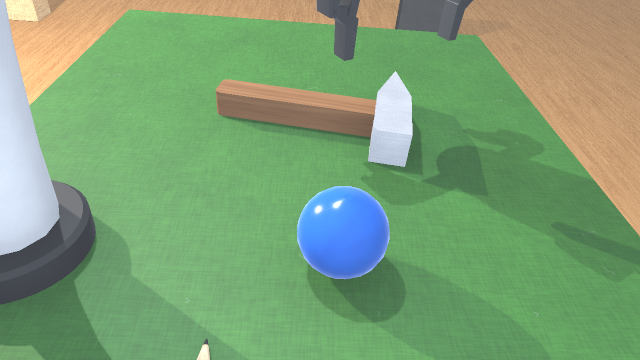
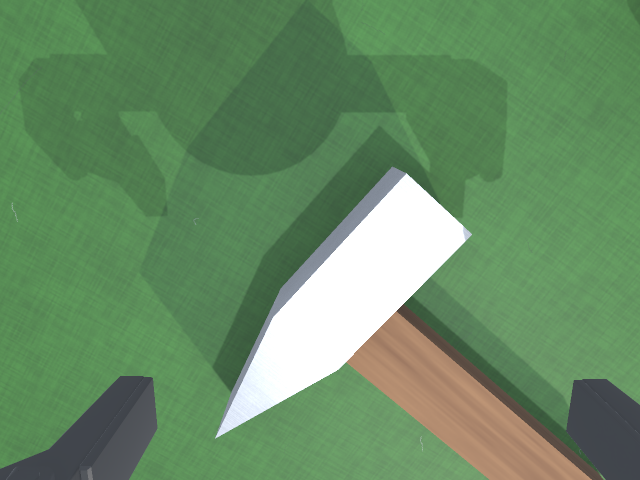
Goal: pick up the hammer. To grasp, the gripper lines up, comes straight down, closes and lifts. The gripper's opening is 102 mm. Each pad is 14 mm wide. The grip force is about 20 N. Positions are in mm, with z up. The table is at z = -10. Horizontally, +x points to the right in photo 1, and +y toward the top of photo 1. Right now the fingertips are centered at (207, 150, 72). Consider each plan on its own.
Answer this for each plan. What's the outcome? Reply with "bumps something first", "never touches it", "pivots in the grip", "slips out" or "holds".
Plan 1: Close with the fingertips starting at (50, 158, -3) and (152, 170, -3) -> bumps something first
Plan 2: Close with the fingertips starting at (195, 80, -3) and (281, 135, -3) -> slips out
